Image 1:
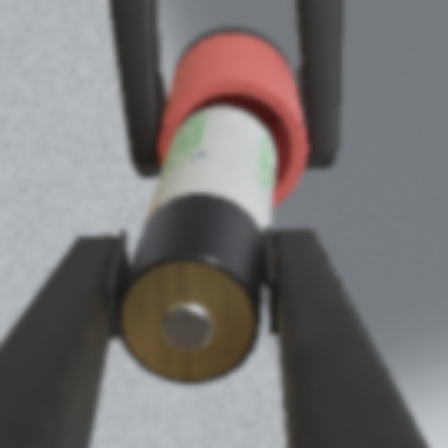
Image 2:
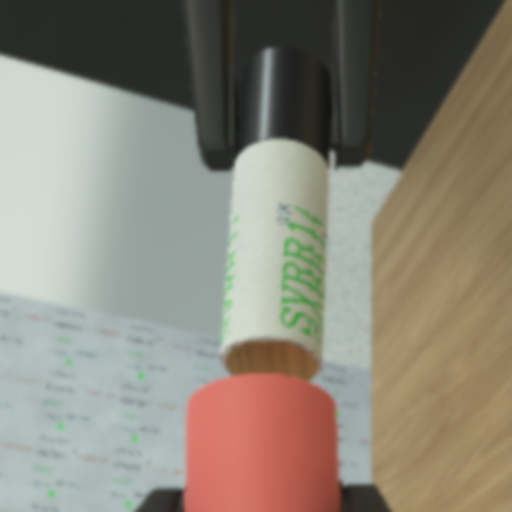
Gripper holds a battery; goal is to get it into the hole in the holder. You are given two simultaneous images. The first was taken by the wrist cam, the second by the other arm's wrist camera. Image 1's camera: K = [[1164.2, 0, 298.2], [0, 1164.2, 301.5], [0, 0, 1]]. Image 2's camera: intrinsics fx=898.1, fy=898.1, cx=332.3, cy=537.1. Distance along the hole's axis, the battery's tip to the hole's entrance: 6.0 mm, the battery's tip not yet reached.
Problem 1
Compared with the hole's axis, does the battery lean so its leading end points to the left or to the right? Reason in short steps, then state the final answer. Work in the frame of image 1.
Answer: Leading end at (222, 158)
50 mm back along its center line: (187, 323)
If it were straight, that would be at (219, 312)
The difference has a component of 31.1 px to the left
At about 10.32 px/mm, that's 31.1 / 10.32 = 3.0 mm
Its rear end leans asin(3.0 / 50) = 3° that way, so its leading end points to the right
Final answer: Right

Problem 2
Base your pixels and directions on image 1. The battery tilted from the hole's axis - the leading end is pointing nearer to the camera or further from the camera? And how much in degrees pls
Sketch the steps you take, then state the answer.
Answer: If it were straight, the battery would be seen about 17° from end-on
It's seen about 19° from end-on
Its rear end leans 19 - 17 = 2° further from the camera, so its leading end points nearer to the camera
Final answer: 2° nearer

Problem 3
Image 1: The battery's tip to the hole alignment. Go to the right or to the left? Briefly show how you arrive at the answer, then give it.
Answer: Leading end at (222, 158), hole at (233, 151)
Gap along the axis ≈ 6.0 mm
Pushed straight in, it lands at (223, 145)
Its miss has a component of 10.4 px to the left
Scale that way ≈ 7.11 px/mm
Offset = 10.4 / 7.11 = 1.5 mm
Final answer: Right

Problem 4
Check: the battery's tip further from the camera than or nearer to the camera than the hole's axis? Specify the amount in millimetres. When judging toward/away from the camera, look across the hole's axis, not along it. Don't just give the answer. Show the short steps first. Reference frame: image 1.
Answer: Image 1: leading end at (222, 158), hole at (233, 151)
Image 2: leading end at (271, 365), hole at (262, 407)
Let g be the gap along the axis, d the offset away from image 1's camera, and s the offset to the right in image 1
s ≈ -1.5 mm
In image 1 it looks 1.0 mm out along the axis: 0.29 g + 0.96 d + 0.01 s = 1.0
In image 2 it looks 5.8 mm out along the axis: 0.9 g - 0.43 d - 0.05 s = 5.8
Solving: g = 6.0 mm, d = -0.8 mm
Final answer: 0.8 mm nearer
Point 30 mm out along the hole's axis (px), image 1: (233, 226)
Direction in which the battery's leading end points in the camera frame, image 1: [0.01, -0.43, 0.90]
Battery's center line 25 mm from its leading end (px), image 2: (279, 215)
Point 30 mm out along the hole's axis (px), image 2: (260, 223)
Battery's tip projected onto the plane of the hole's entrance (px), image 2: (271, 404)

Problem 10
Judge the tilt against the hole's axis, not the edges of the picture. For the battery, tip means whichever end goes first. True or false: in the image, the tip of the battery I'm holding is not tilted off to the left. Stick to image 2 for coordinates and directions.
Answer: False

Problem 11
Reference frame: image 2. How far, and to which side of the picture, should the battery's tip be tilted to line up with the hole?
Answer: 4° to the right
